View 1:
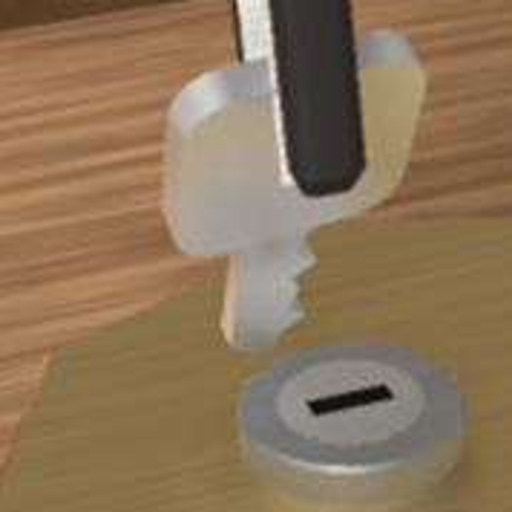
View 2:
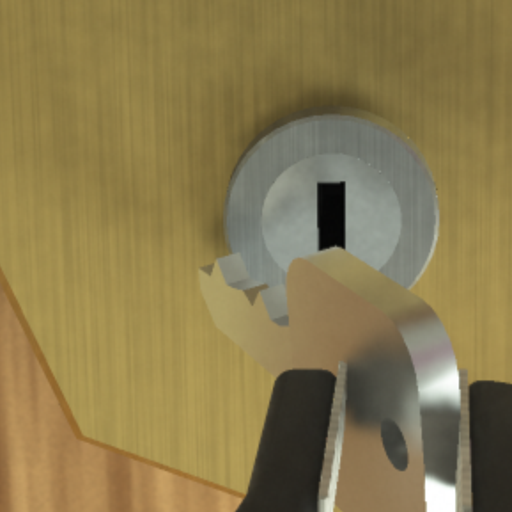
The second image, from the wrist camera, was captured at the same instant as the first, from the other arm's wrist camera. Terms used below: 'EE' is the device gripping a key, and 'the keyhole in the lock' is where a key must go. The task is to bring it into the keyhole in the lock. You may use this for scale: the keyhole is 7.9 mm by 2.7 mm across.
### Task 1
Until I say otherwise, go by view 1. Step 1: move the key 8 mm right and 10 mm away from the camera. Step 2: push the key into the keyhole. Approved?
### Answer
Not yet. That move goes the wrong way. Tilt the key's back end 7 degrees left and 28 degrees away from the camera, pivoting on its tip. Twist it 5 degrees clockwise, as seen from its back end. Shift the key 8 mm right and 10 mm towards the camera. Then push it straight in.
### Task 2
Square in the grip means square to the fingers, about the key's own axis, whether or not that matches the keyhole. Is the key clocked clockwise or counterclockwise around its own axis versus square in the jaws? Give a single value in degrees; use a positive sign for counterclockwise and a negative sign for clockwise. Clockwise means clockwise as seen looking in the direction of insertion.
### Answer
9
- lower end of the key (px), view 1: (260, 341)
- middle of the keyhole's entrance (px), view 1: (350, 400)
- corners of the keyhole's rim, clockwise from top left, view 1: (304, 401), (385, 383), (396, 399), (314, 417)
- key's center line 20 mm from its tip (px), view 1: (278, 225)
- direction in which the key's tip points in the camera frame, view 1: [-0.06, 0.60, 0.80]
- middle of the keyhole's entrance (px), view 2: (331, 221)
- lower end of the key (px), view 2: (210, 275)
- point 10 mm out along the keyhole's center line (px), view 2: (329, 257)
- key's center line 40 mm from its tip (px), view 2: (429, 449)
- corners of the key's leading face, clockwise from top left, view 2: (198, 267), (220, 261), (223, 283), (200, 289)
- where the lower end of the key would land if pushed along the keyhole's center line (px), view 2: (211, 272)
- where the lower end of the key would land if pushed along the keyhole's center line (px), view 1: (260, 348)
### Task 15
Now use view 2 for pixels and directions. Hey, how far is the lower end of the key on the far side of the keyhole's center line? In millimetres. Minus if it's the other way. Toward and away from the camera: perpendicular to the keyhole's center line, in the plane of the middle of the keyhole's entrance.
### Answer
7
